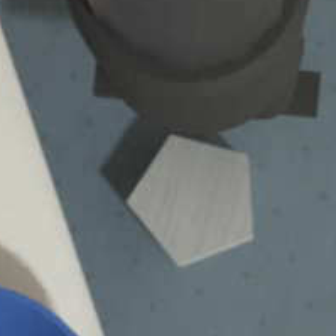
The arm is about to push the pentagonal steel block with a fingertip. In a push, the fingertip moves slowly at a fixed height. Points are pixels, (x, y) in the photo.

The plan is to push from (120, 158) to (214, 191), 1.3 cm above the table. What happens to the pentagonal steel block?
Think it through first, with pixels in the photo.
In the photo, it goes mostly right.
The center of mass is at (196, 201).
The push's line passes above the center of mass.
Pushing right, above the center of mass, turns it clockwise.
Answer: It slides, and turns clockwise by about 30° (seen from above).
